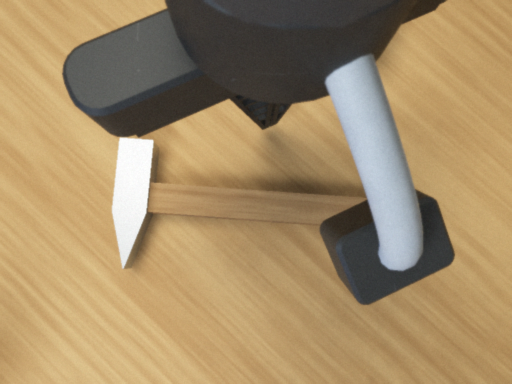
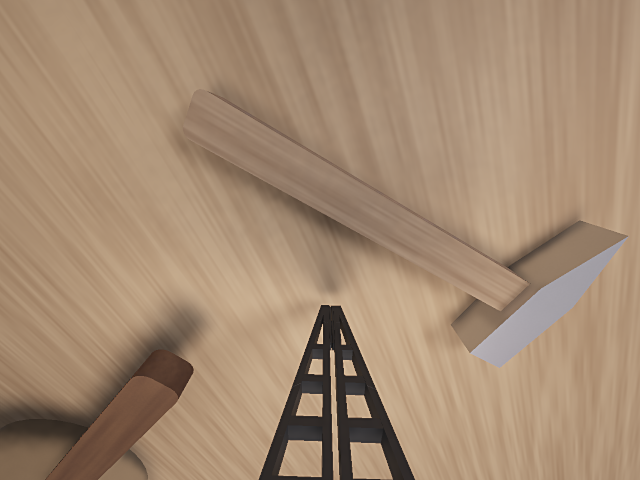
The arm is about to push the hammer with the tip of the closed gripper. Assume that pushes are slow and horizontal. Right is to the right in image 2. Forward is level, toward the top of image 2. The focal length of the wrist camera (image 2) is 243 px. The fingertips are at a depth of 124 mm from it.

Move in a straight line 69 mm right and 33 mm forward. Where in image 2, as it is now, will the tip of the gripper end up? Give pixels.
(484, 252)

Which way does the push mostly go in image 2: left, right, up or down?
right

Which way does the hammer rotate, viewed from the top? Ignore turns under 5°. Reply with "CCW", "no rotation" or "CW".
CW

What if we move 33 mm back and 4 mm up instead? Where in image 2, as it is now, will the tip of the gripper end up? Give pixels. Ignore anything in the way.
(329, 361)

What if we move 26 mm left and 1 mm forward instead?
(279, 306)
